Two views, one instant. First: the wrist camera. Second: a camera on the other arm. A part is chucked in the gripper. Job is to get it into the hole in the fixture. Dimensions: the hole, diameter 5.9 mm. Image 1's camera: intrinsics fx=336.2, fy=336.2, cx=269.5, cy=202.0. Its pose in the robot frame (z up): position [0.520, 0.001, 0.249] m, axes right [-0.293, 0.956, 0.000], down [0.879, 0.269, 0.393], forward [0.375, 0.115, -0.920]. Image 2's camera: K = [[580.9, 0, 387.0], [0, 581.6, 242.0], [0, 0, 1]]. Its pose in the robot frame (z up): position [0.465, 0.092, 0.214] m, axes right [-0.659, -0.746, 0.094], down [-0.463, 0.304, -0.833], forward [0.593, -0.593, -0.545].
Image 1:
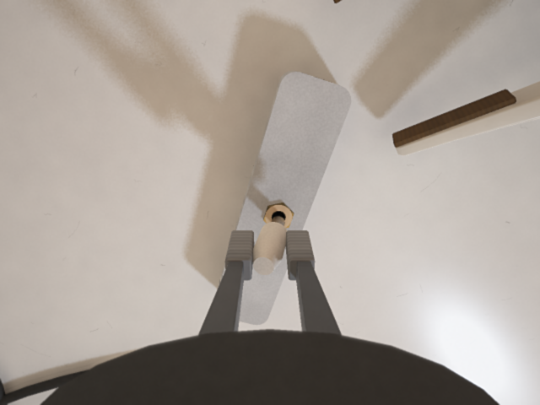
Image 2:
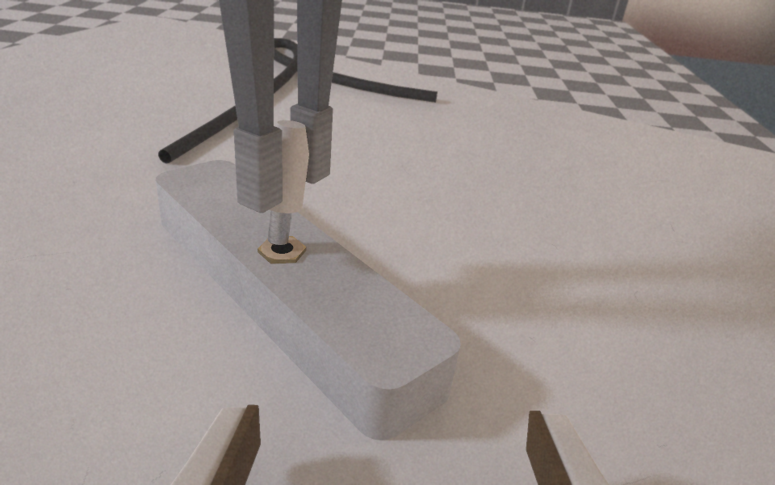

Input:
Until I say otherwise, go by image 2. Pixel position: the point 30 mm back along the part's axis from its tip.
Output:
(290, 134)

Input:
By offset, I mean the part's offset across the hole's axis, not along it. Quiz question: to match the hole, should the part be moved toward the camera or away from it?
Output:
Toward it

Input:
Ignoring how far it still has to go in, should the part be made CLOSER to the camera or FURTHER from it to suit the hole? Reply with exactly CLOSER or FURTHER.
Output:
CLOSER

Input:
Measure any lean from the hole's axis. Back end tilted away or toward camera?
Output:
away

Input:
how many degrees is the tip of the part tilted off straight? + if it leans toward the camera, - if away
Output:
+8°

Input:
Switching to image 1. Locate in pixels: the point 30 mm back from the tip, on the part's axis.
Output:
(264, 262)

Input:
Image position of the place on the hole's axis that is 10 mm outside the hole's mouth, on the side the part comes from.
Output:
(279, 228)

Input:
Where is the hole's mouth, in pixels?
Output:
(278, 217)

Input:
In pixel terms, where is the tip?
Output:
(278, 221)

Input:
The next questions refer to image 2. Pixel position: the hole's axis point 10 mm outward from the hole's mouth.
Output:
(282, 215)

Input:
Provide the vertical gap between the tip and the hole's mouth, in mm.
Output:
0.9 mm

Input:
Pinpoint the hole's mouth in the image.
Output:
(282, 247)

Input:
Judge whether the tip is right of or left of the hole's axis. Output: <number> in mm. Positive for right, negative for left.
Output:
-1.1

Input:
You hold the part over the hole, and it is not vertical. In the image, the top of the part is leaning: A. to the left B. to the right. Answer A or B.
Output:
B

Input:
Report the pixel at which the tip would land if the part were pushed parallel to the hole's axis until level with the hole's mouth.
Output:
(277, 245)

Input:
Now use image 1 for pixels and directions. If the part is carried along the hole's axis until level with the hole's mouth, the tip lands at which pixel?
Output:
(278, 220)

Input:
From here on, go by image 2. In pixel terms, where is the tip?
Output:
(277, 243)

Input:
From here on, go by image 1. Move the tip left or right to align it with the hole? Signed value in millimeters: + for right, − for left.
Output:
+0.1

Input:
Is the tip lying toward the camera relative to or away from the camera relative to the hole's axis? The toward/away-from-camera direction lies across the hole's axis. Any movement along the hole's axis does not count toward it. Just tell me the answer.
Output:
away

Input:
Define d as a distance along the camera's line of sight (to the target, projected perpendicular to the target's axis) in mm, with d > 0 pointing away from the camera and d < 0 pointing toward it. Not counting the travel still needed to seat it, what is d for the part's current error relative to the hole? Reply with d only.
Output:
1.5
